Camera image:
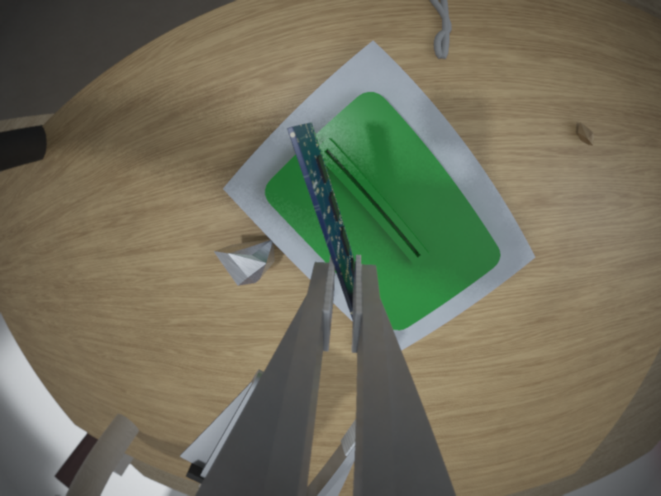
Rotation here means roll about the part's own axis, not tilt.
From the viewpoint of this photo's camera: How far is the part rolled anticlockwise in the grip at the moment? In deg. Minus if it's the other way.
18

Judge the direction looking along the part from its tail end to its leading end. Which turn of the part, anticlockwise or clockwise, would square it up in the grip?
Clockwise

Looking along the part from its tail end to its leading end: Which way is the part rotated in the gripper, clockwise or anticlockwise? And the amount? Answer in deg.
Anticlockwise, 18 deg
